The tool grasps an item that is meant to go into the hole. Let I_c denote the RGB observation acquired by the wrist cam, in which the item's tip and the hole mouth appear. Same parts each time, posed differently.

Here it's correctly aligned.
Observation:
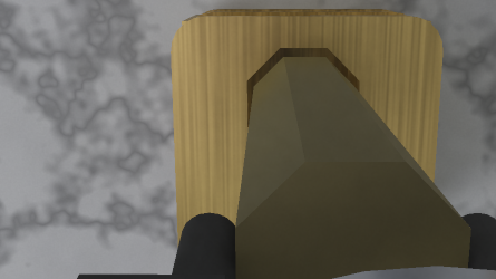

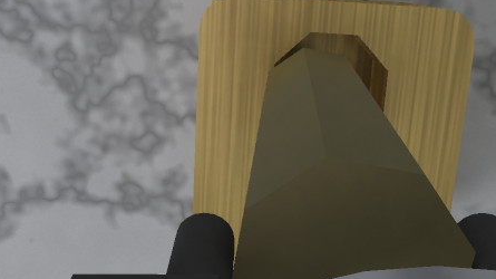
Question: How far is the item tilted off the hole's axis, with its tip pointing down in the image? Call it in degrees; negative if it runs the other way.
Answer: -1.0
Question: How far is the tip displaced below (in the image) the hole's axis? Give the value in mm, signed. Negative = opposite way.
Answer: 3
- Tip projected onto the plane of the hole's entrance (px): (313, 99)
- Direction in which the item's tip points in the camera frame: [0.03, -0.29, 0.96]
